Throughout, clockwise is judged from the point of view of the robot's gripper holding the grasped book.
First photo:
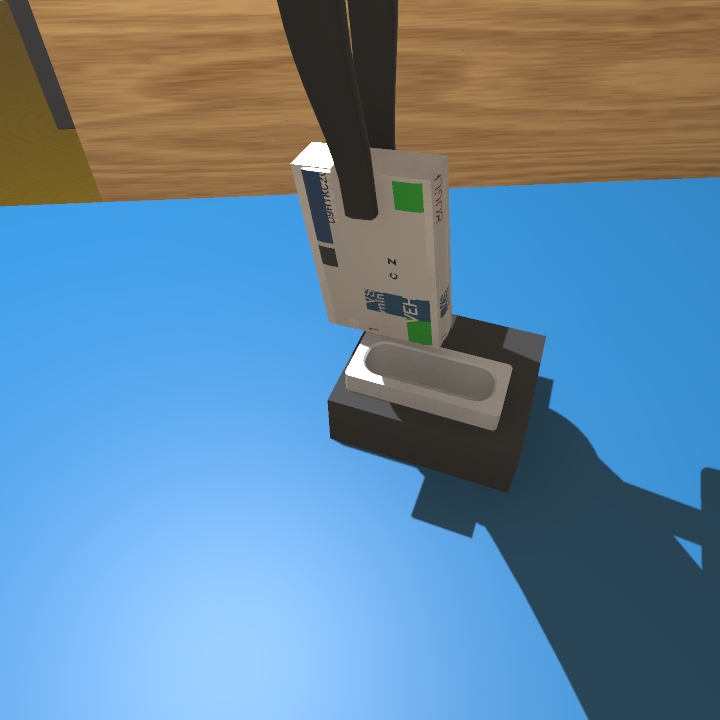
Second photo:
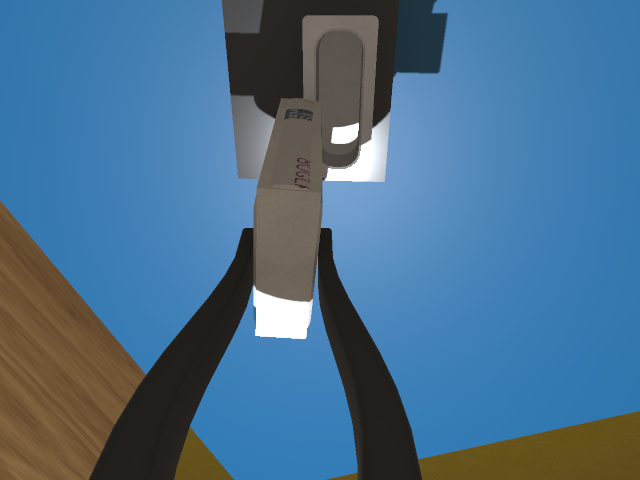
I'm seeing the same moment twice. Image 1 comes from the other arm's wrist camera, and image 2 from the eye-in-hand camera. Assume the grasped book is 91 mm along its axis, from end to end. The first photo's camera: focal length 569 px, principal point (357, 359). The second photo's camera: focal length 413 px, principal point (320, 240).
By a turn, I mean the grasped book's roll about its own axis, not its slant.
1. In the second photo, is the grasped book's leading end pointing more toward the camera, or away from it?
away

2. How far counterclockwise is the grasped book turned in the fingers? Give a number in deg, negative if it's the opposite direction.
-5
